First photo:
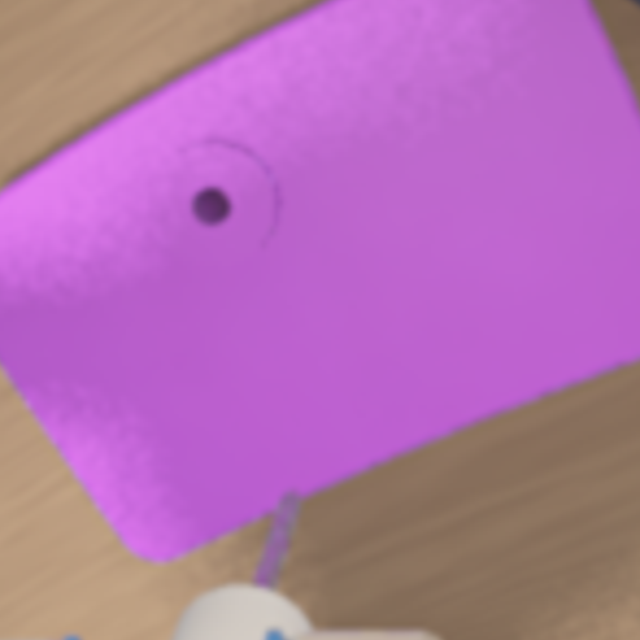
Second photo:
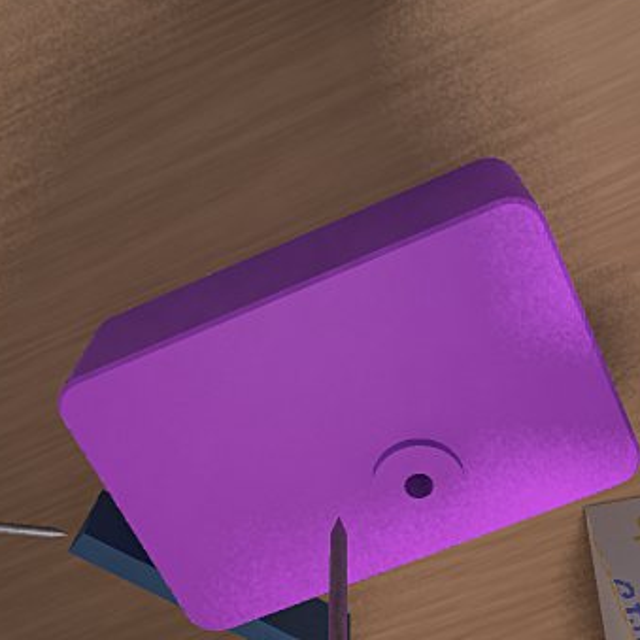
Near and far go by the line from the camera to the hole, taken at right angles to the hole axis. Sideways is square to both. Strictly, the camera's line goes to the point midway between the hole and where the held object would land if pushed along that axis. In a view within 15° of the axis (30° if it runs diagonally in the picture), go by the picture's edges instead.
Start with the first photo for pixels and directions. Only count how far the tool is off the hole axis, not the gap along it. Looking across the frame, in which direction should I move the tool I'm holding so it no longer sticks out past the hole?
To the left.
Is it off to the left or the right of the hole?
right
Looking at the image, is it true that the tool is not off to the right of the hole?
No
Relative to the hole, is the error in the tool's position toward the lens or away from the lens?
Away from the lens
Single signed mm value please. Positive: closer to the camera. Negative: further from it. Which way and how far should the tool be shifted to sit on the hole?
9.6
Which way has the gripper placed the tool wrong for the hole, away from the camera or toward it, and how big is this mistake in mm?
Away from the camera, 9.6 mm.
